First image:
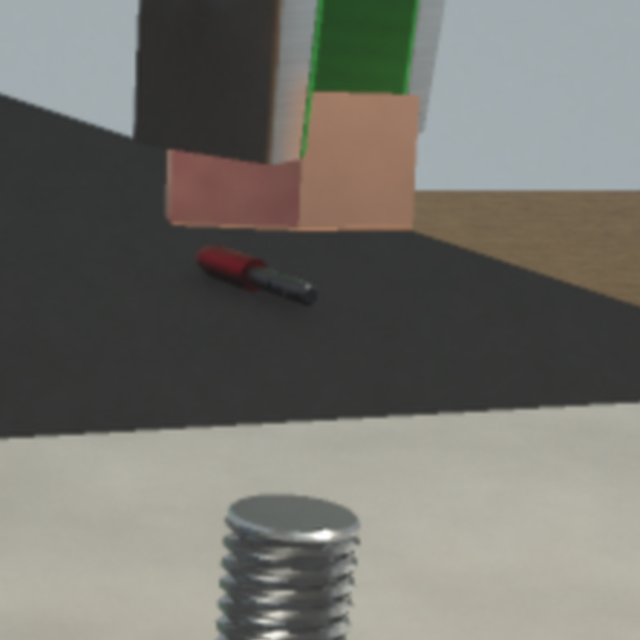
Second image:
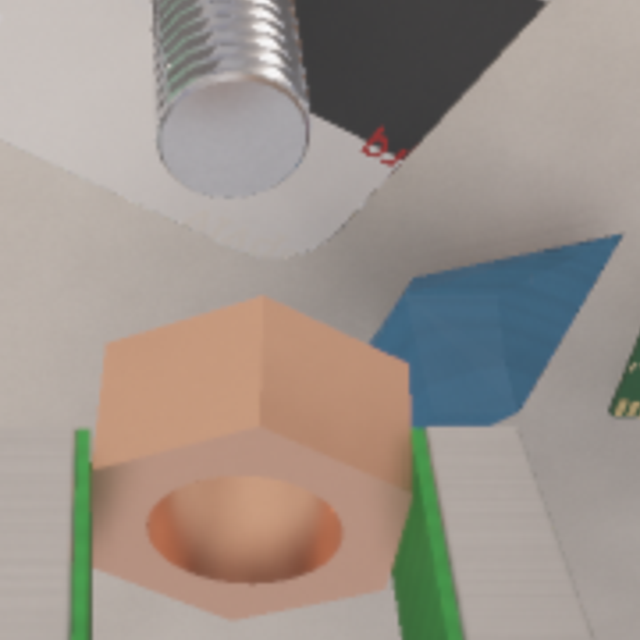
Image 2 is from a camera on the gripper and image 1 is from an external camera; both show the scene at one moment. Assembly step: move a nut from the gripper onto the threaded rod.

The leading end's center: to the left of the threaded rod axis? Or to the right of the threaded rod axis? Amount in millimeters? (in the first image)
4.1 mm left
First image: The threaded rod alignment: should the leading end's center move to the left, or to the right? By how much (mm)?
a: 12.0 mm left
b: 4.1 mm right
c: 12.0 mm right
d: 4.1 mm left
b
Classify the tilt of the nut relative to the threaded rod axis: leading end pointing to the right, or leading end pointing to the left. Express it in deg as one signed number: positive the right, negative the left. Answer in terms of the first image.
3
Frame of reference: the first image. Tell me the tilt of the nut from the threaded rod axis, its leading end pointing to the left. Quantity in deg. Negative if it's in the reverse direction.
-3
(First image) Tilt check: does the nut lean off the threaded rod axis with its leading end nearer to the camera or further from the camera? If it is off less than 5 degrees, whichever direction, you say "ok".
nearer
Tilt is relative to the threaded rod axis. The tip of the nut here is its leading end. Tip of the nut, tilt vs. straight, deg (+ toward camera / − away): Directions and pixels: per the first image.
6°
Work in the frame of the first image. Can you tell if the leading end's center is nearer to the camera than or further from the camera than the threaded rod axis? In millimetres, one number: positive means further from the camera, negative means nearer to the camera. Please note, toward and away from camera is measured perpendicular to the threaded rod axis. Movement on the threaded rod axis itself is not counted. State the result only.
1.7
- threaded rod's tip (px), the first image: x=294, y=512
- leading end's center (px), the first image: x=285, y=224
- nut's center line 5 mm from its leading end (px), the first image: x=286, y=176
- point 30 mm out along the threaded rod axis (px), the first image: x=320, y=249
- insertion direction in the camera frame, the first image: [-0.07, 0.92, 0.38]
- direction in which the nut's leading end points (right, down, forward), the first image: [-0.02, 0.96, 0.27]
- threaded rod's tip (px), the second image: x=233, y=140
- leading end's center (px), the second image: x=249, y=404
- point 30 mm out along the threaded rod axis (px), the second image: x=250, y=351
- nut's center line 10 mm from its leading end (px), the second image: x=245, y=497
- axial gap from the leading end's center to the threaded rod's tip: 32.2 mm
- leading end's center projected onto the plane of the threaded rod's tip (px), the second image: x=231, y=176
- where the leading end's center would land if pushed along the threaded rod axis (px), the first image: x=258, y=505
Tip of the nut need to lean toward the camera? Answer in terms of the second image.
No
